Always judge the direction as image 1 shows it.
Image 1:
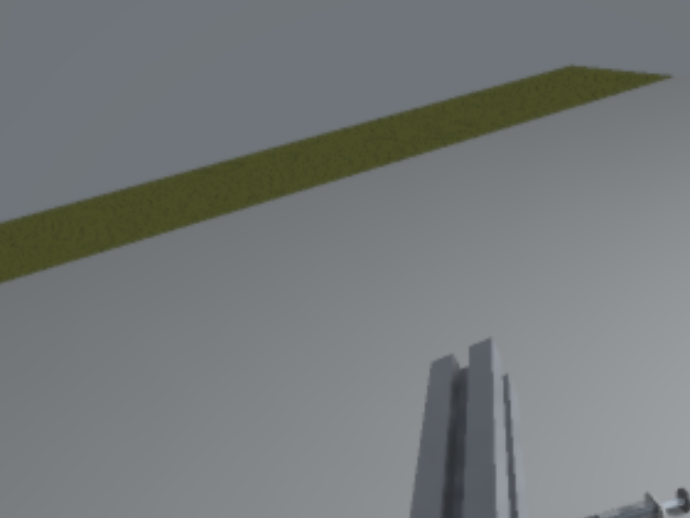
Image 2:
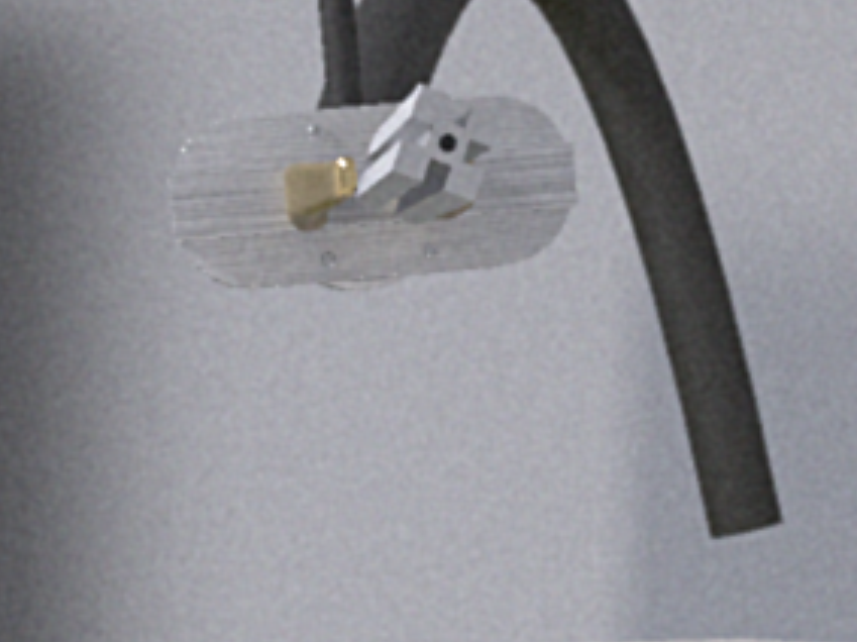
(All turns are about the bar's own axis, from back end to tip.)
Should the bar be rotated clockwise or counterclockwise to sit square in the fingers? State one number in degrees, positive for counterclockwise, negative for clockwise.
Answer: -25

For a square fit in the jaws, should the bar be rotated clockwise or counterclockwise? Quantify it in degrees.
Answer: 25 deg clockwise
